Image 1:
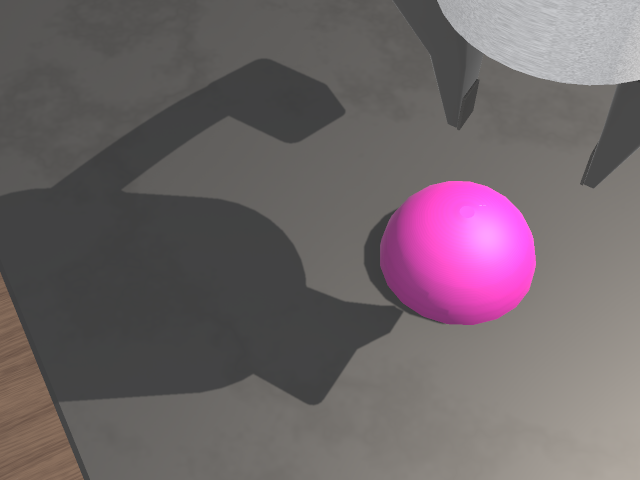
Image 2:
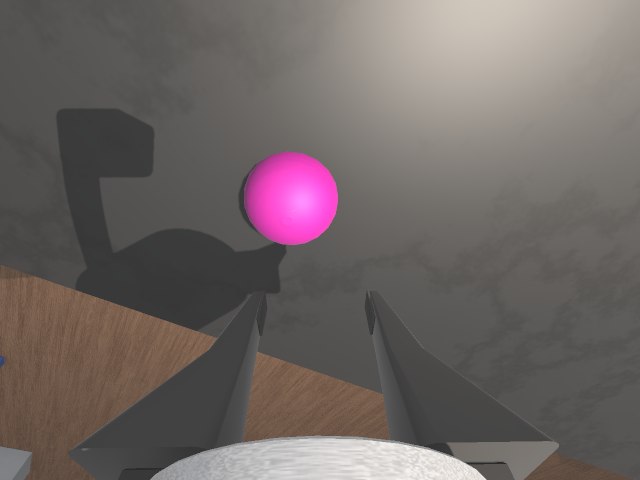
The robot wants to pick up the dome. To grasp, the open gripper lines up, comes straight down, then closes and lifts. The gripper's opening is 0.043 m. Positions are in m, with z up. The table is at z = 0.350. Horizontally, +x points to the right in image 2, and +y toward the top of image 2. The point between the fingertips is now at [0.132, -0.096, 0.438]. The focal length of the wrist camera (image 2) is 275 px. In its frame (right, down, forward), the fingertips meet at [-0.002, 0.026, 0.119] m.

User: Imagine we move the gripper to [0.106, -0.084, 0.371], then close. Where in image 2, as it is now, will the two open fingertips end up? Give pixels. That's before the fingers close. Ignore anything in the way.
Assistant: [238, 207] and [308, 207]

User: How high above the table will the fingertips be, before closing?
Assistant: 0.021 m

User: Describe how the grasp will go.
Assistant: A finger hits the dome on the way in.

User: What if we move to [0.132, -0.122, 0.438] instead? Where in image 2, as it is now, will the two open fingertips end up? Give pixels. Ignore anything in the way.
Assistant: [272, 339] and [360, 338]

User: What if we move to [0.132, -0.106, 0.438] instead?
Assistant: [268, 315] and [363, 315]

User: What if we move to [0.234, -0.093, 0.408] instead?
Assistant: [469, 252] and [551, 252]

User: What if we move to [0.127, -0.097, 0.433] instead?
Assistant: [258, 293] and [353, 292]
